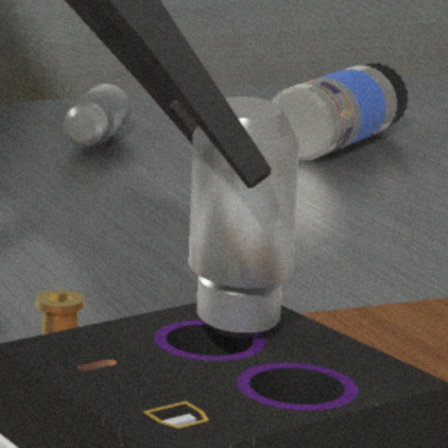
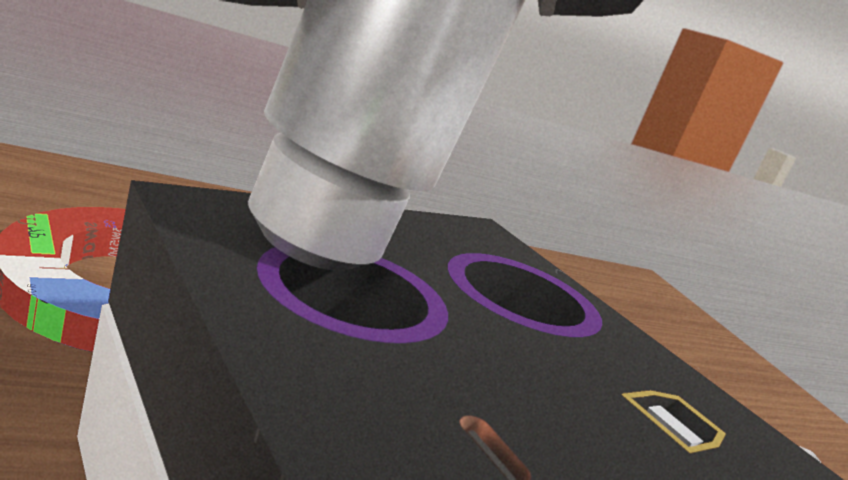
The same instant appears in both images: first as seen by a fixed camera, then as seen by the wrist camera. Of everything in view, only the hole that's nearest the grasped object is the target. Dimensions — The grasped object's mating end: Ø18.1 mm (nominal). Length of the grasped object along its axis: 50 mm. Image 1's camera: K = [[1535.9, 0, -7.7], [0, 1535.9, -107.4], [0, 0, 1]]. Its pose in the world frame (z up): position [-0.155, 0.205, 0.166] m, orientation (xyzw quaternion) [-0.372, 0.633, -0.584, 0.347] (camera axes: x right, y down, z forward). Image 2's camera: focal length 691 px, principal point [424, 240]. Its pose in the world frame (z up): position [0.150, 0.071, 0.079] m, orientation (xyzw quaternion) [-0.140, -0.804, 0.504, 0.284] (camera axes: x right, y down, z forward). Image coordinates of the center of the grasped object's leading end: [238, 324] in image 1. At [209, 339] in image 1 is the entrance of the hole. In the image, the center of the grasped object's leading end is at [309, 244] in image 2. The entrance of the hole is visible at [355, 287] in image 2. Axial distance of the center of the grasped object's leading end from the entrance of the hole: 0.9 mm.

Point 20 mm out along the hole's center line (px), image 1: [210, 249]
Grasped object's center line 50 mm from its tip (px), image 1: [247, 107]
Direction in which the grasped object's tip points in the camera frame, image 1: [-0.01, 0.98, 0.19]
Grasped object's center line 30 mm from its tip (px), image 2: [406, 22]
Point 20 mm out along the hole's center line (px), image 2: [406, 132]
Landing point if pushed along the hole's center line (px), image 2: [307, 250]
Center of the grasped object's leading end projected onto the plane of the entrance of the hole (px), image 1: [238, 328]
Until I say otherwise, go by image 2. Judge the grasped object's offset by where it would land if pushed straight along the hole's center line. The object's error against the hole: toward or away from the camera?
Away
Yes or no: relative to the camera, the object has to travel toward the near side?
Yes
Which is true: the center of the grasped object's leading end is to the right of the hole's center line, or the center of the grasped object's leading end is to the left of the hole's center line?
Left
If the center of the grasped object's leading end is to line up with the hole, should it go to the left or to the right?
Right
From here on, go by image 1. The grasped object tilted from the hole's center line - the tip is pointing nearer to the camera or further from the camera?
Further
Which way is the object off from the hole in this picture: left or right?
right
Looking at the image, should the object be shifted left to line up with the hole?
Yes
